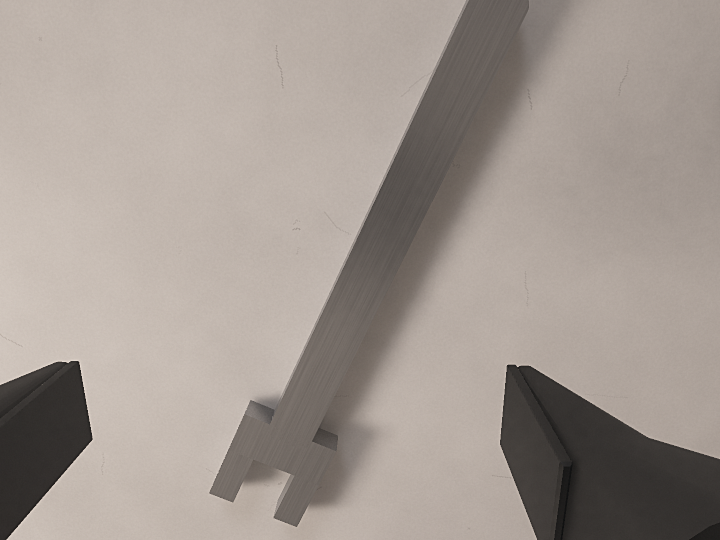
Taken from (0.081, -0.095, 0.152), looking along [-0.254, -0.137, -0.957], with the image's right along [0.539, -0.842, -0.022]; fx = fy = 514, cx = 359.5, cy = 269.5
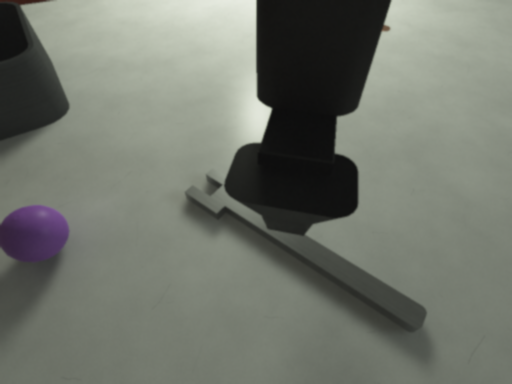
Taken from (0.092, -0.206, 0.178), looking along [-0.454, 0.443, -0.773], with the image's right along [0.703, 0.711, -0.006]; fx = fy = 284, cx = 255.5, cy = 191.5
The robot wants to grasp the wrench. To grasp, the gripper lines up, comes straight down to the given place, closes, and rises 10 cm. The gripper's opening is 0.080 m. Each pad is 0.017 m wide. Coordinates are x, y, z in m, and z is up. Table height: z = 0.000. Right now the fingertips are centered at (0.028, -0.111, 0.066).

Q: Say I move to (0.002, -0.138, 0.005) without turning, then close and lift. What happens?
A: It's held firmly, and lifts cleanly.
